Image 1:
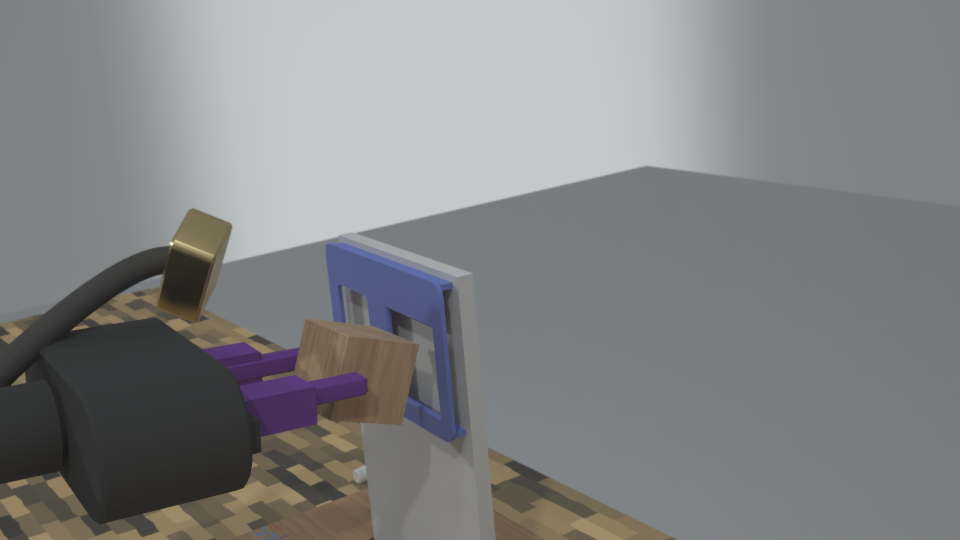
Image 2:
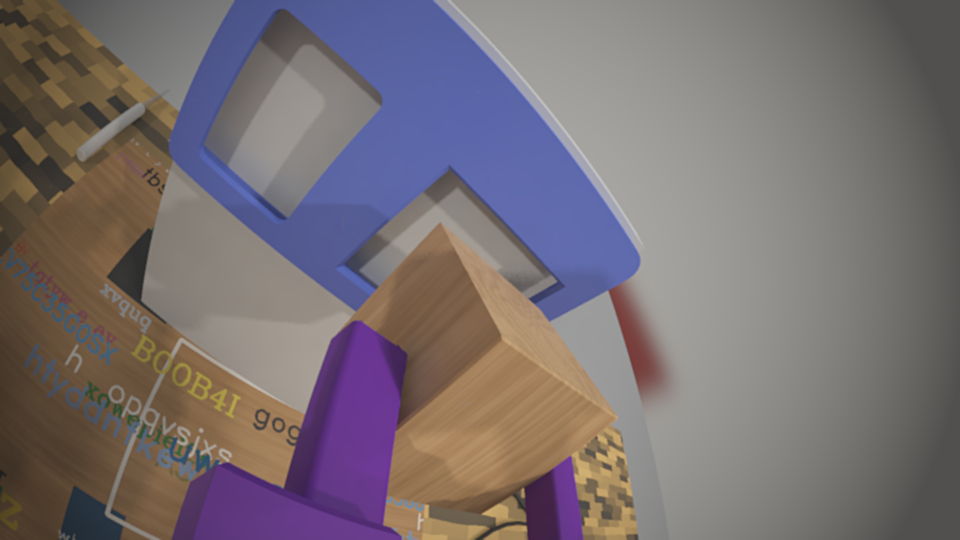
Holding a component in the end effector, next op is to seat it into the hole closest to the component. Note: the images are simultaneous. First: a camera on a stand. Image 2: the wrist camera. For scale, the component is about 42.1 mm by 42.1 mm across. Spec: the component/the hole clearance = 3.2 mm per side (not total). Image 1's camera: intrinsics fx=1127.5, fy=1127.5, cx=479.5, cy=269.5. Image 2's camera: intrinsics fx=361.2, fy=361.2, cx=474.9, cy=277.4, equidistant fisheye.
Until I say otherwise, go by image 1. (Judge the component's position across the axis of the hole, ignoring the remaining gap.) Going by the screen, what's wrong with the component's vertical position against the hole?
It's low
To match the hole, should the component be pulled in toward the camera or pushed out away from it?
Pushed out
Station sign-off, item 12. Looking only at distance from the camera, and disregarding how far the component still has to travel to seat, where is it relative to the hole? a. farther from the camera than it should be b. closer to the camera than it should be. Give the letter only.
b
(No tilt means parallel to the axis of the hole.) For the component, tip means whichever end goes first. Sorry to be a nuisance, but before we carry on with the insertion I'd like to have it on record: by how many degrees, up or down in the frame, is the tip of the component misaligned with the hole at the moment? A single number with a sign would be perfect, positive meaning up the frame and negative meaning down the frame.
-17°
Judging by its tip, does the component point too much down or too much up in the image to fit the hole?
down
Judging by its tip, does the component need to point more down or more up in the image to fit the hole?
up
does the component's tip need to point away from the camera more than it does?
no
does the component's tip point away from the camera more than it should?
yes
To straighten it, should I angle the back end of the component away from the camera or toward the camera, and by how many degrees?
Away from the camera, 13 degrees
